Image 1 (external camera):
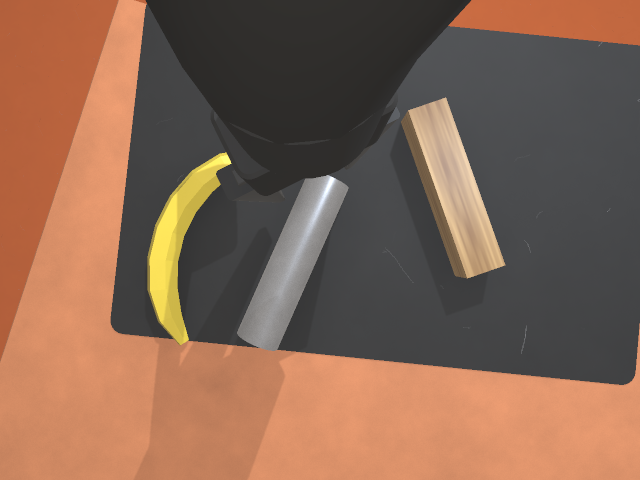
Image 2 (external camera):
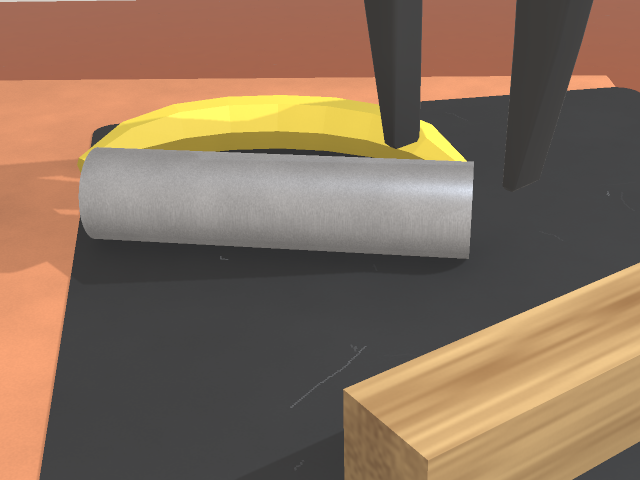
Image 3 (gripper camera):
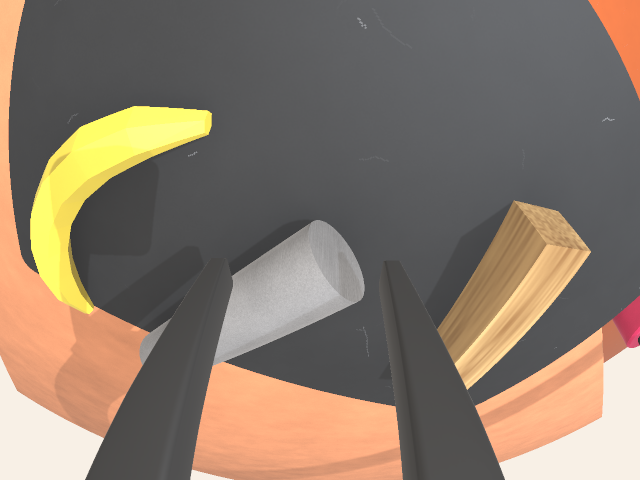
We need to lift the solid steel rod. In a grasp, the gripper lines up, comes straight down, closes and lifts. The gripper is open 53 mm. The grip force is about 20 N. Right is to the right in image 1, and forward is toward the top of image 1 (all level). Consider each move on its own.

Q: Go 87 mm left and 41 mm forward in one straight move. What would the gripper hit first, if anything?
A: Nothing

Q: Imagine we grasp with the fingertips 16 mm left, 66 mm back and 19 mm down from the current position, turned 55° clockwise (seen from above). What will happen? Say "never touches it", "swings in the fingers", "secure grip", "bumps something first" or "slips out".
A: secure grip

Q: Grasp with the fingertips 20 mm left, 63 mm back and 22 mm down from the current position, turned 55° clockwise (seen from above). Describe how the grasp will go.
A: It's held firmly, and lifts cleanly.

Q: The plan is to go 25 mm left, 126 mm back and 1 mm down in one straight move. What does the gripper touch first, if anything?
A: The solid steel rod
